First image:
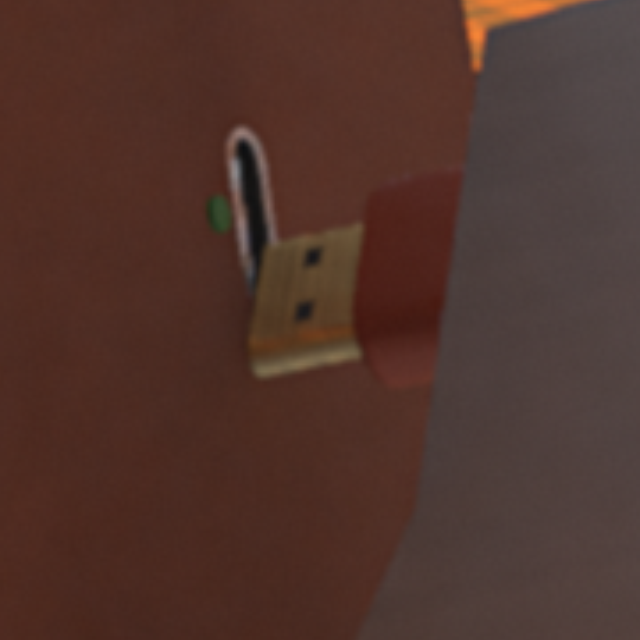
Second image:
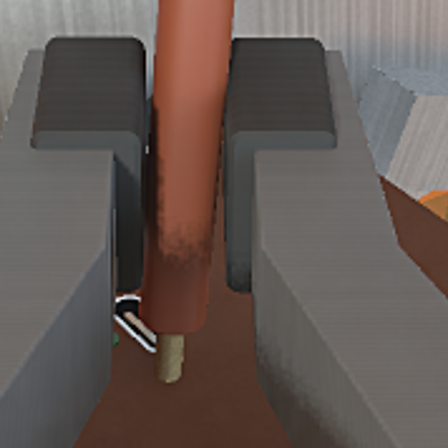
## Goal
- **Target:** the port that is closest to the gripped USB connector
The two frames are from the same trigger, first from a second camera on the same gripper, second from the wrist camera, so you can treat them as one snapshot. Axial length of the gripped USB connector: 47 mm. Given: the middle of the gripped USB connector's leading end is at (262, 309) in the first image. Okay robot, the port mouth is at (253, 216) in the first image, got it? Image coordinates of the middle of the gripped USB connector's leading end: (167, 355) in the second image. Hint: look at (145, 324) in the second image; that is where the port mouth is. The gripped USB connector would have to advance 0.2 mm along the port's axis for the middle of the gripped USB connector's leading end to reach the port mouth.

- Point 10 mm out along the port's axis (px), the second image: (146, 244)
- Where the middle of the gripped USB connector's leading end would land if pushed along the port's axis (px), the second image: (167, 356)
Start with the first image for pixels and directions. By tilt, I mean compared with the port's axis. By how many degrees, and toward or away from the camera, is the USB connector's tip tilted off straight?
2.5 degrees, toward the camera.
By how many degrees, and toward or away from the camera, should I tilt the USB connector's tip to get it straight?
2.5 degrees, away from the camera.
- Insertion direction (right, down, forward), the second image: [-0.04, 0.84, 0.54]
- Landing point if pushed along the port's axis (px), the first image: (258, 310)
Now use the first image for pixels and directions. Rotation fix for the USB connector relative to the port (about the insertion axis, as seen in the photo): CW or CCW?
CCW
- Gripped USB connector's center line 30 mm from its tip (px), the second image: (188, 91)
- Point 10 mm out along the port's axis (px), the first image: (415, 177)
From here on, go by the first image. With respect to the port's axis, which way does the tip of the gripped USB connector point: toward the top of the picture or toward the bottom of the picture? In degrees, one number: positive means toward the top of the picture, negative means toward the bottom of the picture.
1.1
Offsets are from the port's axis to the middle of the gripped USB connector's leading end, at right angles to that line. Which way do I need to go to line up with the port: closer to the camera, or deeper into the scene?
Deeper into the scene.
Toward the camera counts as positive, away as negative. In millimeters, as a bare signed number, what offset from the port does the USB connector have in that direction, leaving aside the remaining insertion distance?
1.6
